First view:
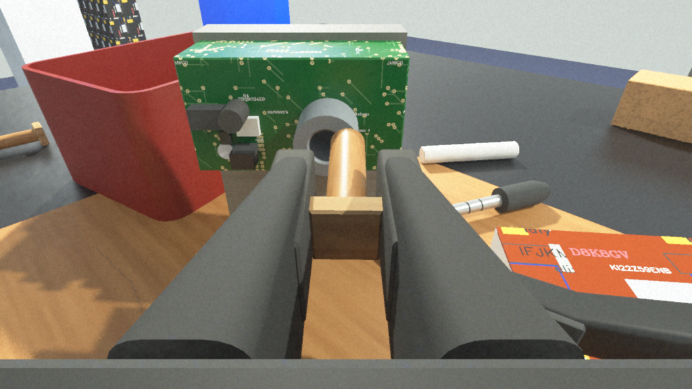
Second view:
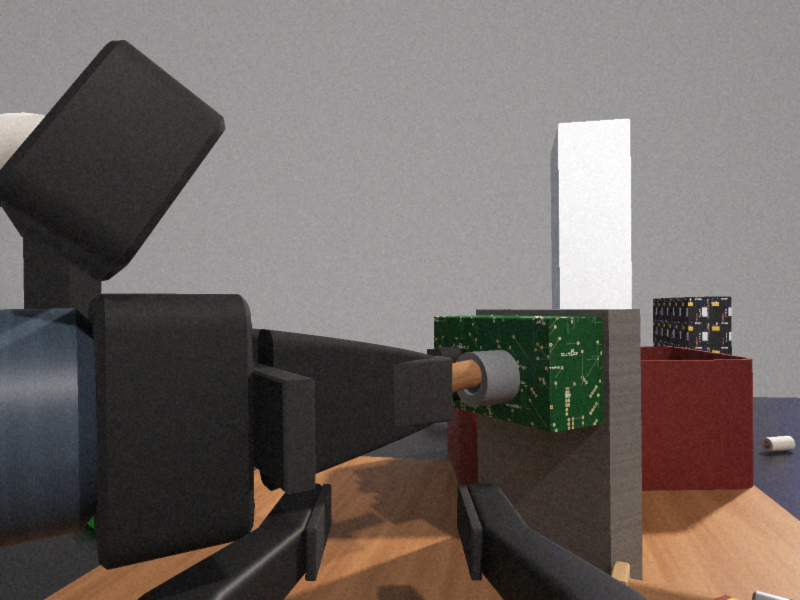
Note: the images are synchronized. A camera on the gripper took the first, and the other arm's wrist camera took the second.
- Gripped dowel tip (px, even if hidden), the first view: (347, 141)
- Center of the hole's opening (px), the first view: (326, 147)
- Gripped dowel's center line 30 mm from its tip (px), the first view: (346, 222)
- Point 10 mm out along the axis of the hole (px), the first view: (324, 165)
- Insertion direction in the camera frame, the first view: [0.00, -0.54, 0.84]
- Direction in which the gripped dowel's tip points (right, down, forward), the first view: [0.01, -0.64, 0.77]
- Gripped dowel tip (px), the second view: (474, 372)
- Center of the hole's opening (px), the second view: (470, 379)
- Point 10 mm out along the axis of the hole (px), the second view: (444, 381)
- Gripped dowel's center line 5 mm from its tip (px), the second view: (461, 375)
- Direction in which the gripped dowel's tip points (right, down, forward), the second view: [0.86, -0.13, 0.50]
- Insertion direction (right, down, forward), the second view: [0.86, -0.01, 0.52]
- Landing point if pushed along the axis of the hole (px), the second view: (480, 372)
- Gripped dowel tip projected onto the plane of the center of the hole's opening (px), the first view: (347, 137)

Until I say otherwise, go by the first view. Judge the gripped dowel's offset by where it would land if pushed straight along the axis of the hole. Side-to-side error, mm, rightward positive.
5.5 mm

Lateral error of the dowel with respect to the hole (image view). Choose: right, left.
Right

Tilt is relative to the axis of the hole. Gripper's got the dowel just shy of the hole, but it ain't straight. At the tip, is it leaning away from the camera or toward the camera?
Toward

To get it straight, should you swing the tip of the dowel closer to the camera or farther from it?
farther

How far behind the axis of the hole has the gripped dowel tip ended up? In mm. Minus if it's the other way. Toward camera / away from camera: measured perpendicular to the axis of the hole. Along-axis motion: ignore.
-3.2

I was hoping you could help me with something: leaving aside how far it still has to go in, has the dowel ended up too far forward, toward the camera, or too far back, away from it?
forward
